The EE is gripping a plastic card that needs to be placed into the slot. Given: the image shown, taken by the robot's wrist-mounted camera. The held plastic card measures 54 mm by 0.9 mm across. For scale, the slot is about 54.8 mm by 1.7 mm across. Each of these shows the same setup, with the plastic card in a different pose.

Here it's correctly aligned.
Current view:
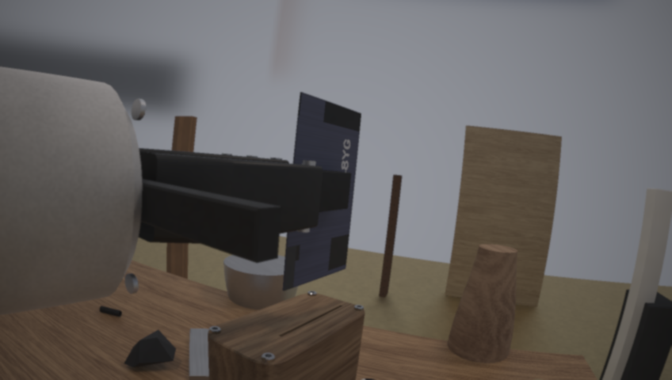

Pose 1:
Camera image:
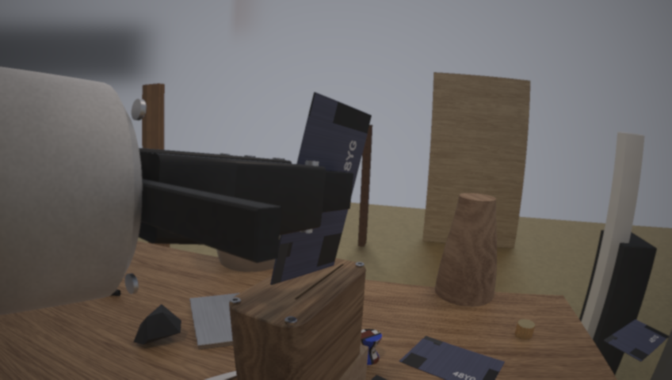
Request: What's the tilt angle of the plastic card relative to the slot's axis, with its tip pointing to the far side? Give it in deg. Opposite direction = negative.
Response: -2
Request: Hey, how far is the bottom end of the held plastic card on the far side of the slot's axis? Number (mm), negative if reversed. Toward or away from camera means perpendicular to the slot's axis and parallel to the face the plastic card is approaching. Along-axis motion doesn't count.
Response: -17
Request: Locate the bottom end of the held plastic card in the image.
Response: (305, 274)
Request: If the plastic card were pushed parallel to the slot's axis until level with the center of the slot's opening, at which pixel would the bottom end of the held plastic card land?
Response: (305, 293)

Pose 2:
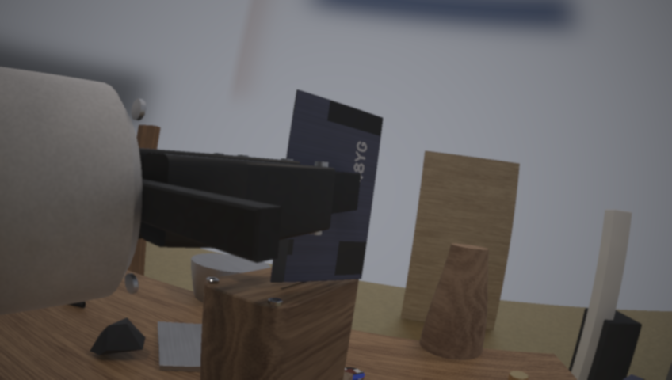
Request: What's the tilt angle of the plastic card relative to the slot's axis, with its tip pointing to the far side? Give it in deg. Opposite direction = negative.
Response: 0
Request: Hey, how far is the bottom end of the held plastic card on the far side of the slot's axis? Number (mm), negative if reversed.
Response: -5
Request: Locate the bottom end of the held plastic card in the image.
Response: (319, 281)
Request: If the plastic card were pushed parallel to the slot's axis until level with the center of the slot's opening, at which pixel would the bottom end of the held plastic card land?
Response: (319, 283)

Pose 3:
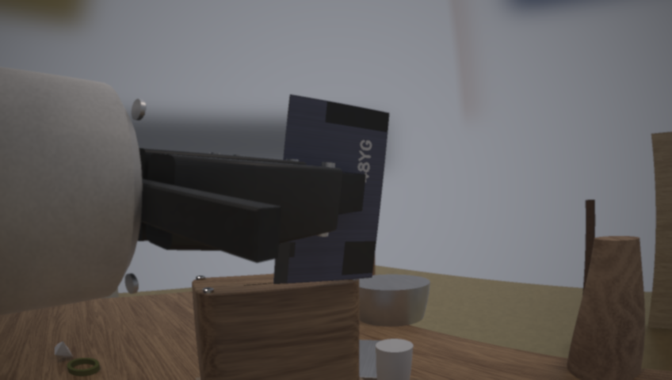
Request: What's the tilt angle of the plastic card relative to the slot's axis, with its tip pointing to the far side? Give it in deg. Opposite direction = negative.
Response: 7
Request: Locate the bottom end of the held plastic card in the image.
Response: (325, 281)
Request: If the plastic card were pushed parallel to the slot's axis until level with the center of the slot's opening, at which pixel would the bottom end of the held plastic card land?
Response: (325, 287)

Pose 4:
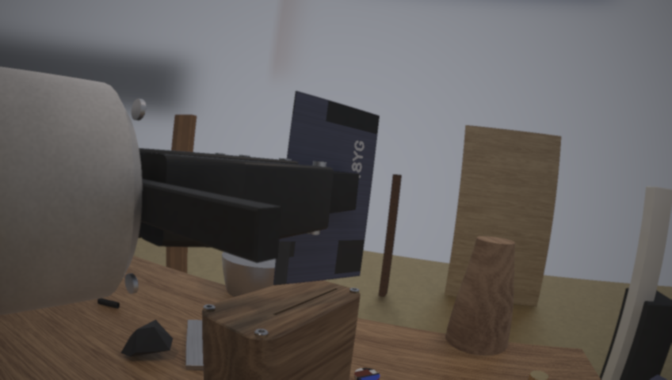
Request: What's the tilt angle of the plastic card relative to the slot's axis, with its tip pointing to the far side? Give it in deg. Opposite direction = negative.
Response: -2
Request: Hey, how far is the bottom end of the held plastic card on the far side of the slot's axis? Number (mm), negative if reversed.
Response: -6
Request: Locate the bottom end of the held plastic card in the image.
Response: (320, 280)
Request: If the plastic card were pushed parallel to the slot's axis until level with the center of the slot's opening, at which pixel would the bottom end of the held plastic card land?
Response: (318, 305)

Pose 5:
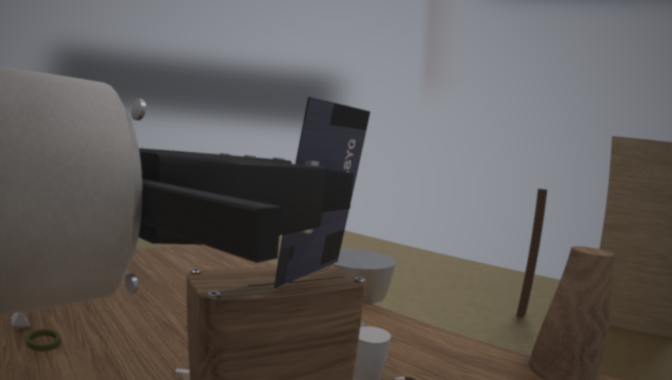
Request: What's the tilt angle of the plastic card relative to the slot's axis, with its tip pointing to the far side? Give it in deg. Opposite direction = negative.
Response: 8
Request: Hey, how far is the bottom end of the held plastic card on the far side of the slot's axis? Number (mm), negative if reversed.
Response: 7
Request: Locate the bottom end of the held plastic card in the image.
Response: (309, 273)
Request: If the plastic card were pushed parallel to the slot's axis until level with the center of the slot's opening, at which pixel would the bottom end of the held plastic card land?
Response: (308, 277)

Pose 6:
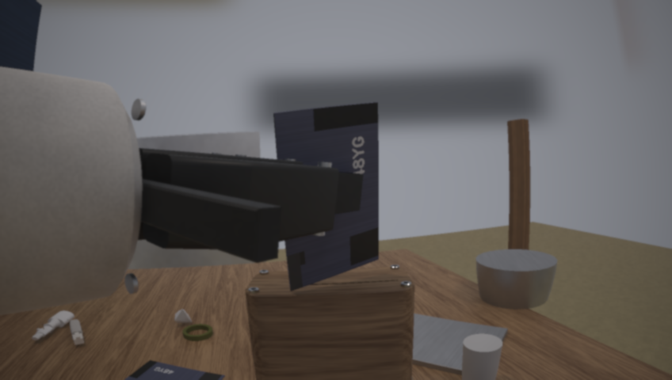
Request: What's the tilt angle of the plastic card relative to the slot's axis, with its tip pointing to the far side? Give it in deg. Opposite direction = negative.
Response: 15
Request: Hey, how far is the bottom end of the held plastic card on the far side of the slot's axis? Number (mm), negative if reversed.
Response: 0
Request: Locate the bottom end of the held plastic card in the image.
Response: (337, 274)
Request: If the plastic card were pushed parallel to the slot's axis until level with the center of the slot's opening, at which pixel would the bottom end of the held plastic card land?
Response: (337, 283)

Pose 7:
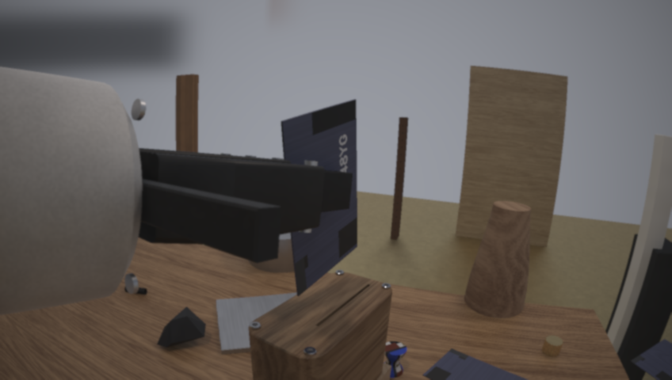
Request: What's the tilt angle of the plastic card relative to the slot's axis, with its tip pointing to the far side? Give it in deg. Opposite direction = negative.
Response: 11
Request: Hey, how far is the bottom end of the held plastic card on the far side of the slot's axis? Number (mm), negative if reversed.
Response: 6
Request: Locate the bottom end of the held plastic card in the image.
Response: (329, 269)
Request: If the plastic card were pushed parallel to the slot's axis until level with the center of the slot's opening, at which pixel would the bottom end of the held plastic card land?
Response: (328, 297)
